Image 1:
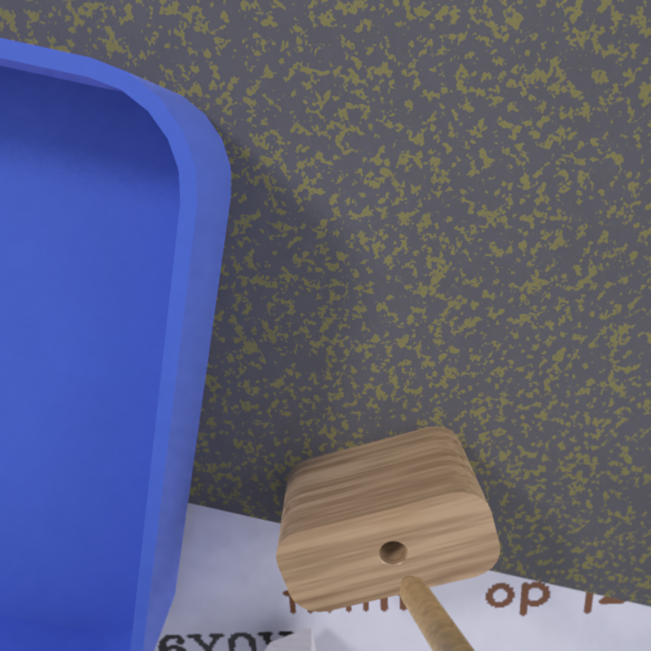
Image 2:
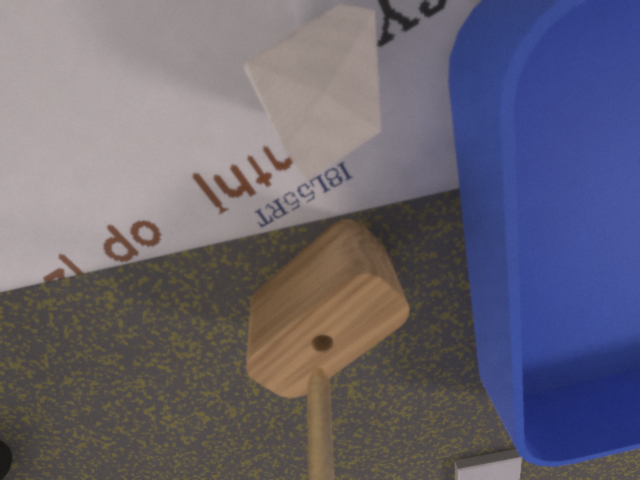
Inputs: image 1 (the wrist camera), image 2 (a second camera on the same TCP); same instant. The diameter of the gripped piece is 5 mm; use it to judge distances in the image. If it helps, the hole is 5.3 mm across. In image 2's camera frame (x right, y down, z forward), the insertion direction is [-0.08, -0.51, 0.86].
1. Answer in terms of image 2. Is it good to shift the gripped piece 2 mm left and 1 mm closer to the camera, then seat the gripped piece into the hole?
No. That move goes the wrong way. Tilt the gripped piece's rear end 5 degrees right and 19 degrees closer to the camera, pivoting on its leading end. Move the gripped piece 2 mm right and 1 mm closer to the camera. Then slide it straight in.
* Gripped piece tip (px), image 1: (407, 581)
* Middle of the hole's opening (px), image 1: (393, 553)
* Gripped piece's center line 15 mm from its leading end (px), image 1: (441, 632)
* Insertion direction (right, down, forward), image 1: [0.01, -0.31, 0.95]
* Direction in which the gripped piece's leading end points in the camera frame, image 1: [-0.19, -0.04, 0.98]
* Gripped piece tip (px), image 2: (318, 369)
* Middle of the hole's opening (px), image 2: (322, 343)
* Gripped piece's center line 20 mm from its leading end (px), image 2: (320, 468)
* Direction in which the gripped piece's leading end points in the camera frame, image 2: [-0.02, -0.76, 0.65]
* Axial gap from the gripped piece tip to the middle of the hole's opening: 7 mm
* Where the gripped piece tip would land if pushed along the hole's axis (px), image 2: (315, 347)
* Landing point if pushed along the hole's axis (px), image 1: (402, 553)

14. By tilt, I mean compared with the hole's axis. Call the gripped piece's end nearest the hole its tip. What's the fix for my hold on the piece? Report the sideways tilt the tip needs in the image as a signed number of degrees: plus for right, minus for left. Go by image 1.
14°

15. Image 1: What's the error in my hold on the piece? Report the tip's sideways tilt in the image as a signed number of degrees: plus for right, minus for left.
-14°
